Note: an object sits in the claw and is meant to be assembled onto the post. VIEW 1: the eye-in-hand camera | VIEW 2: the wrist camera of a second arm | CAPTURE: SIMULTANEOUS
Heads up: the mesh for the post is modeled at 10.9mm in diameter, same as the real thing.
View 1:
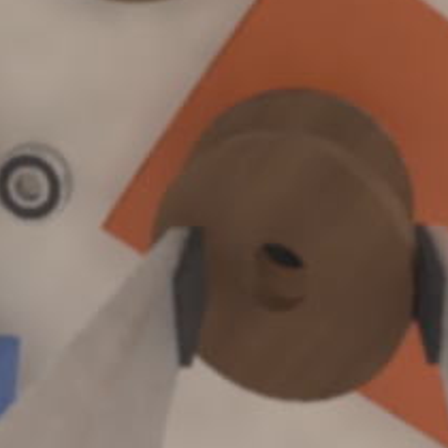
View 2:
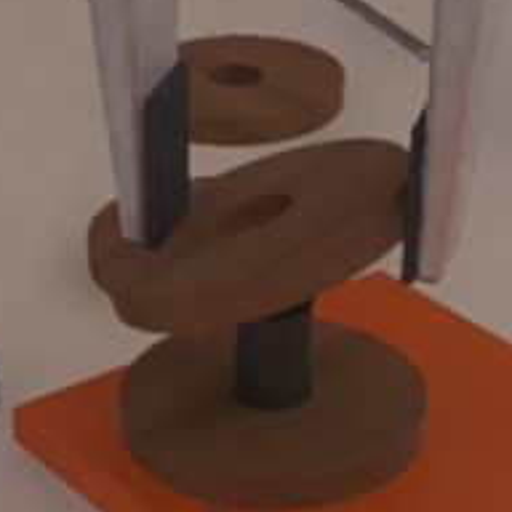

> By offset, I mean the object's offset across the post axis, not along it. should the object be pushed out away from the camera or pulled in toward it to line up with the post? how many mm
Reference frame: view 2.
pushed out away from the camera, 1.2 mm

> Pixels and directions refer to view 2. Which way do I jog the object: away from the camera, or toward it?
away

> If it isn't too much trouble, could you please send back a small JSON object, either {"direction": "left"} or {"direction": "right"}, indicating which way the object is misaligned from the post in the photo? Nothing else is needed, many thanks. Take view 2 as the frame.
{"direction": "left"}

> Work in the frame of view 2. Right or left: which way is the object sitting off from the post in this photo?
left

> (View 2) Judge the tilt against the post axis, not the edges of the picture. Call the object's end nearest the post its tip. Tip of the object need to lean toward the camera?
No

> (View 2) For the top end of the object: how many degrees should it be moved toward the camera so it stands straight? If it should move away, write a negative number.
+6°

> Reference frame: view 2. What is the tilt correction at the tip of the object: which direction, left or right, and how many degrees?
Left, 20°

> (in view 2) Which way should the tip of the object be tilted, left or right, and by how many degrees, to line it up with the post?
Left, 20 degrees
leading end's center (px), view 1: (288, 264)
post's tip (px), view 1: (294, 238)
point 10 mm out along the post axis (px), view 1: (293, 261)
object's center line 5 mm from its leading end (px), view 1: (276, 276)
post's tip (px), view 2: (274, 300)
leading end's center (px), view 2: (266, 252)
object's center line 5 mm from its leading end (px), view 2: (254, 219)
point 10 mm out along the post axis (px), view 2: (275, 233)
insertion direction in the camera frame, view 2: [0.05, 0.79, 0.61]
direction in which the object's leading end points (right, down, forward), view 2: [0.37, 0.80, 0.46]
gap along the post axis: 7.8 mm
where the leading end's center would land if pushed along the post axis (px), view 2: (265, 304)
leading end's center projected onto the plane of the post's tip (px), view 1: (289, 246)

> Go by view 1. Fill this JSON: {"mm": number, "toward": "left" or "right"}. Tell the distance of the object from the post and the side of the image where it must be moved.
{"mm": 0.8, "toward": "right"}

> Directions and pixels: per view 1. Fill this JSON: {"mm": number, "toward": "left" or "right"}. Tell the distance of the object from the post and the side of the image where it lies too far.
{"mm": 0.8, "toward": "left"}
